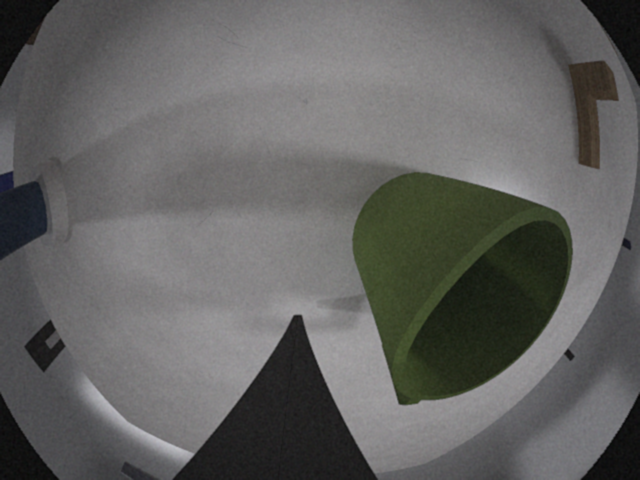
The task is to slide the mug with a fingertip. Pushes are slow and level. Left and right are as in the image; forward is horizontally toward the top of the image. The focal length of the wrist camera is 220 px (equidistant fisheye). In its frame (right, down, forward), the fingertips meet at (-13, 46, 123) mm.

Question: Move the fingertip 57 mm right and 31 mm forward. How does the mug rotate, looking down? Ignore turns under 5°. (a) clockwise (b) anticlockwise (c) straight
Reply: c

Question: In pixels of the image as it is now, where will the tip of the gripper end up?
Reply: (401, 270)

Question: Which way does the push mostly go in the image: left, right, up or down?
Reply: right

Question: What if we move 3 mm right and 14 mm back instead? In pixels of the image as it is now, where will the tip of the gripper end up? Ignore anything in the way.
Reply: (304, 334)

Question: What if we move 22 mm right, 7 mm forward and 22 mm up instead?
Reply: (339, 336)
